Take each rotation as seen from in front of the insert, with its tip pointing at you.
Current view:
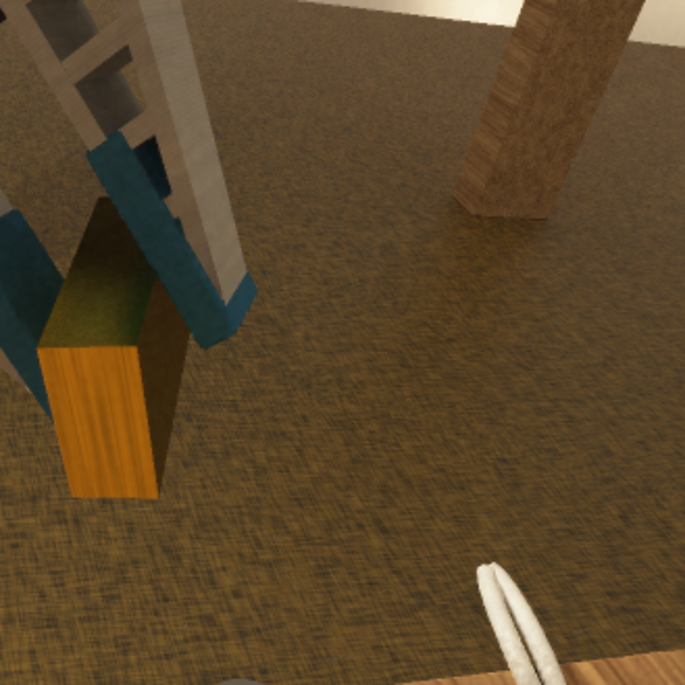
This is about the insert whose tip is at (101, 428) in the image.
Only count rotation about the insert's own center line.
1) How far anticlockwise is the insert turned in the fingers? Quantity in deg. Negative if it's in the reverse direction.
-29.1
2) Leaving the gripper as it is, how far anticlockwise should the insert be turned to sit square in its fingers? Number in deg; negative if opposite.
29.1
